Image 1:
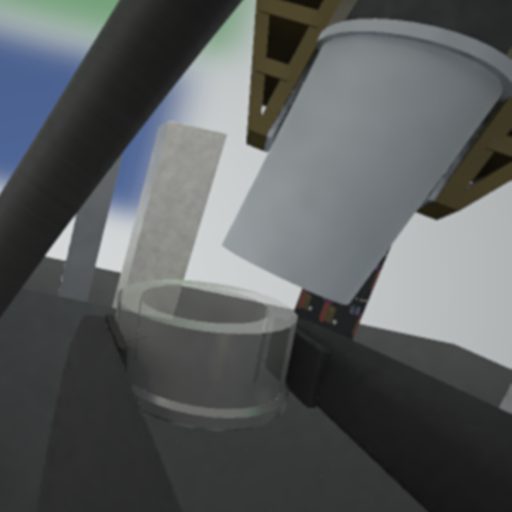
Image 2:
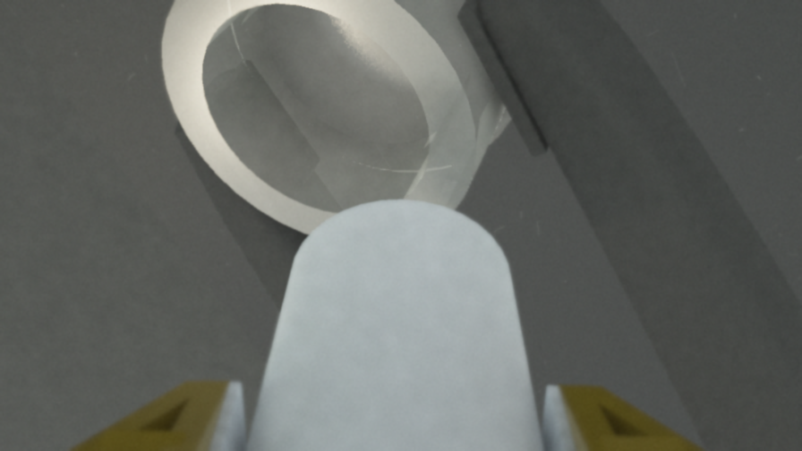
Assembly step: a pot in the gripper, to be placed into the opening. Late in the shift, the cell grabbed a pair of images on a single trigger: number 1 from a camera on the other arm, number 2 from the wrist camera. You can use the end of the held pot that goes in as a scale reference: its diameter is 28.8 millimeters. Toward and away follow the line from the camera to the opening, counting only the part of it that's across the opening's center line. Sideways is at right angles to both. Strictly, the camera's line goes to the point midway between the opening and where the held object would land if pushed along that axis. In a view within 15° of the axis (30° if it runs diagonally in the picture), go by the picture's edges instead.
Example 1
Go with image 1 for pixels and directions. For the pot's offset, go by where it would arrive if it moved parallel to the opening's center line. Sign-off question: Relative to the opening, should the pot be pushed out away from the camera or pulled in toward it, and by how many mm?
Out away from the camera, 15 mm

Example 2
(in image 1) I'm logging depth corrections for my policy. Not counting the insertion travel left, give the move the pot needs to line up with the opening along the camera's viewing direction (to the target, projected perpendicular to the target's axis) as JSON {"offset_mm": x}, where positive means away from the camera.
{"offset_mm": 15}

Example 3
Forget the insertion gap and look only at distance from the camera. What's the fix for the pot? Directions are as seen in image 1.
Move it away from the camera.

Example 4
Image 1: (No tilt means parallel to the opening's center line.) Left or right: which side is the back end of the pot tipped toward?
Right

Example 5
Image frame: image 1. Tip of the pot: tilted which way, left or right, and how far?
20° to the left

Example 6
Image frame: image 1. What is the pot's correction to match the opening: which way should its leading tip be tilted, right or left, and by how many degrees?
Right, 20 degrees

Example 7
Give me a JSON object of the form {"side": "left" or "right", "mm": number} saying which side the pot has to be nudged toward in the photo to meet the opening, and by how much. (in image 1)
{"side": "left", "mm": 17}

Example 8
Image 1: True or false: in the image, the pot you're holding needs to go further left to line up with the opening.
True

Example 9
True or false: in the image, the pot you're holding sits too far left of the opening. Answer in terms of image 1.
False
